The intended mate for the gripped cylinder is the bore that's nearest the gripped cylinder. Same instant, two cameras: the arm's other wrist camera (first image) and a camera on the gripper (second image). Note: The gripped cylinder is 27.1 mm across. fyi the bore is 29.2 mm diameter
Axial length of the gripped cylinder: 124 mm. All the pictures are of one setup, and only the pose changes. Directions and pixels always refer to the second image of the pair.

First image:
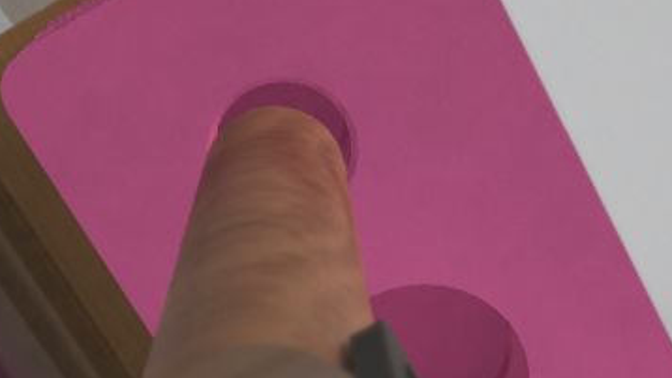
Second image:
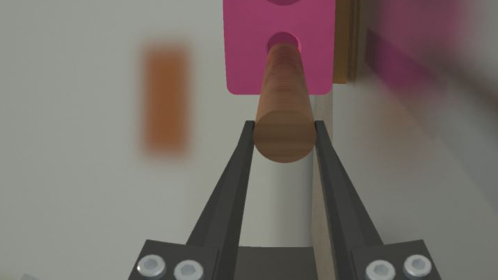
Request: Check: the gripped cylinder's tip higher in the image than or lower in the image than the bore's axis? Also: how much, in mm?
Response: Lower, 2.8 mm

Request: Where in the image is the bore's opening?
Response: [283, 48]

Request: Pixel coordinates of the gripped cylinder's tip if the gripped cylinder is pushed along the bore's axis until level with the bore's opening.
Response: [284, 51]

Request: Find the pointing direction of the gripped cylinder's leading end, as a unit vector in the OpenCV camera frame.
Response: [0.00, -0.38, 0.93]

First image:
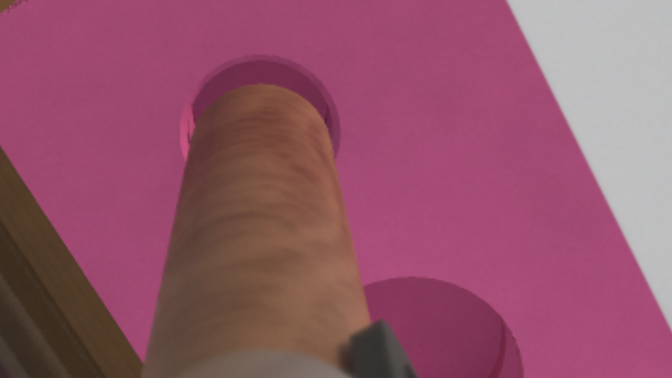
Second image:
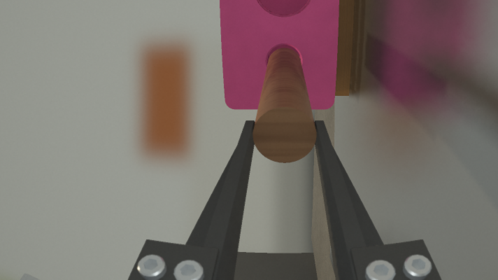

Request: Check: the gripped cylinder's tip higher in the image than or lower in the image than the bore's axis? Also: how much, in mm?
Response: Higher, 0.9 mm

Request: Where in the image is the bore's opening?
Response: [284, 61]

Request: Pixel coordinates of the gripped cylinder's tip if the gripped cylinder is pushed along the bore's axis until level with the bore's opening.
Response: [284, 60]

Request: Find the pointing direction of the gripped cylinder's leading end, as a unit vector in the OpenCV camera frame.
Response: [0.00, -0.34, 0.94]

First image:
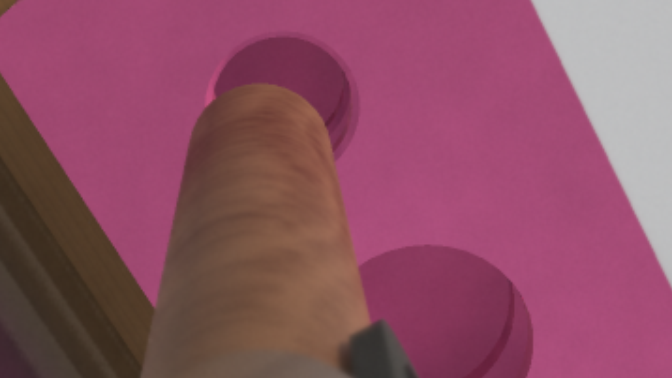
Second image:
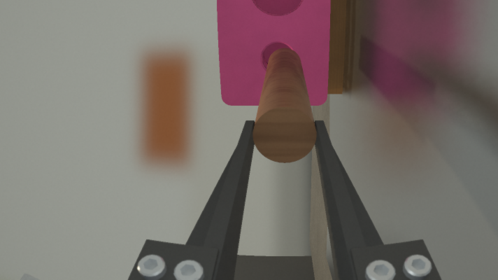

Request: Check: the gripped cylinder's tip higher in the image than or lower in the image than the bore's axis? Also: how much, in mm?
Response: Higher, 0.3 mm

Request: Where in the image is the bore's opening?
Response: [278, 58]

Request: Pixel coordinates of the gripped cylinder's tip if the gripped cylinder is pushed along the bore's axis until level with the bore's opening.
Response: [284, 58]

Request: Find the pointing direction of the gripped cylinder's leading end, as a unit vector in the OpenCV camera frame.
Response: [0.00, -0.33, 0.94]
